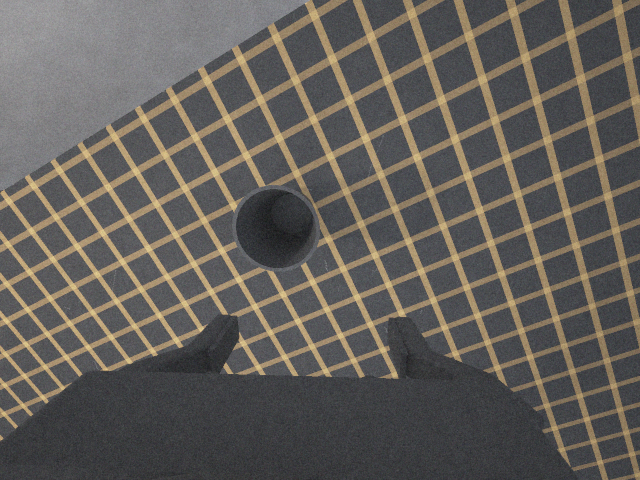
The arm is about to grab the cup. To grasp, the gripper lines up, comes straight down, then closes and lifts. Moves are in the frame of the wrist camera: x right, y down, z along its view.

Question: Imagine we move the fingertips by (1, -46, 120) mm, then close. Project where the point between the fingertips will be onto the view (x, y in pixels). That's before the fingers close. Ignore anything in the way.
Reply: (317, 228)

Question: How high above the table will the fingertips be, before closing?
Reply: 96 mm

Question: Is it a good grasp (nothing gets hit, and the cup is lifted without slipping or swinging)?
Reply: No

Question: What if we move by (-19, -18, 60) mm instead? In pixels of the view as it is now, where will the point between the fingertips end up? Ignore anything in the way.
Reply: (284, 268)

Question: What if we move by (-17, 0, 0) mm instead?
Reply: (270, 327)

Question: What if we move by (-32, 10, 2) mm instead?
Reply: (235, 350)

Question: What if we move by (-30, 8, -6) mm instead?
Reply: (234, 353)

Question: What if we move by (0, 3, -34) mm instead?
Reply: (308, 378)

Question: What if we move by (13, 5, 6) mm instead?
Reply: (342, 334)
